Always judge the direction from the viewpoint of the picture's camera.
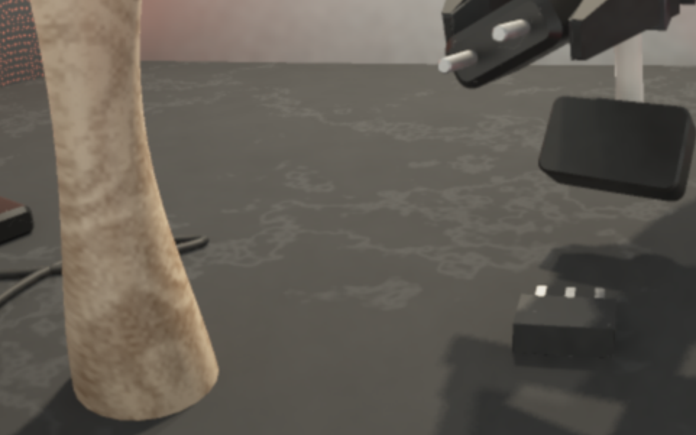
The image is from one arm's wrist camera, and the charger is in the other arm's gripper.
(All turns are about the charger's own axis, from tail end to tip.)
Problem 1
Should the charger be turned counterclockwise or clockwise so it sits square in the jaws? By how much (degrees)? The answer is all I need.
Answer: 31 deg clockwise

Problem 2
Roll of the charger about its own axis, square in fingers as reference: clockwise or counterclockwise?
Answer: counterclockwise

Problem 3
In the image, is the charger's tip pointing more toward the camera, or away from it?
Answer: toward
